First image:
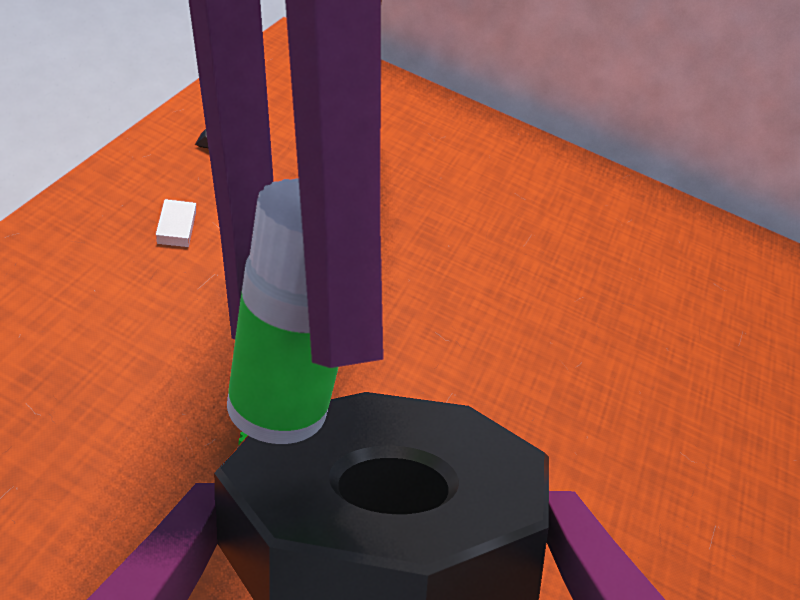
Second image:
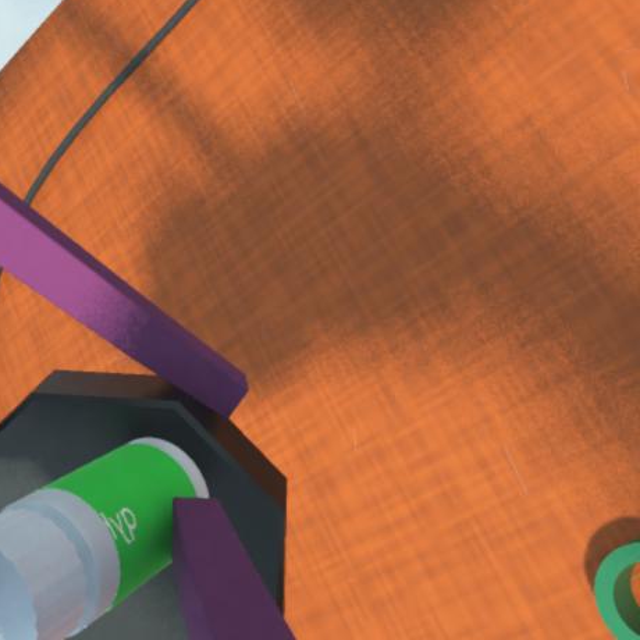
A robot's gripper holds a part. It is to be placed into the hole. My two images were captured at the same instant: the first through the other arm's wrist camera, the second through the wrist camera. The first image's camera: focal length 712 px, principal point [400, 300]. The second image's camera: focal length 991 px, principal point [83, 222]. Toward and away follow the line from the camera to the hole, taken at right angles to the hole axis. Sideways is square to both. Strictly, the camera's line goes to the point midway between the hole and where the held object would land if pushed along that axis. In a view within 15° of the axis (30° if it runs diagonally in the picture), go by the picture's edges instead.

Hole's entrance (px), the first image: [394, 477]
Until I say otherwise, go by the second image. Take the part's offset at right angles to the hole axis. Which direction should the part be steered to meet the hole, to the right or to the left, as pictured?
It should be steered to the left.
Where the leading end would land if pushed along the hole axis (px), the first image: [276, 455]
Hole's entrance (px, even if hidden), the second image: [71, 550]
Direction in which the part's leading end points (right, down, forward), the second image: [0.56, -0.09, 0.82]
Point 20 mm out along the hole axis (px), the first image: [399, 389]
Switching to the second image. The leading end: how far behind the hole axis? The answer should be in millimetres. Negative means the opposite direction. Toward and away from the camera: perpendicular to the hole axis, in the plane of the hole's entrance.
-24
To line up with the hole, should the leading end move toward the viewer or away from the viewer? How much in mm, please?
24 mm away
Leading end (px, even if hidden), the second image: [162, 491]
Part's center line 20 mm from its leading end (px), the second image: [102, 530]
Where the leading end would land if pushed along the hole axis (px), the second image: [170, 471]
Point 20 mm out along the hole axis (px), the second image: [45, 601]
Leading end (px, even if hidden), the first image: [276, 412]
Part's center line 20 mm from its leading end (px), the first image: [289, 342]
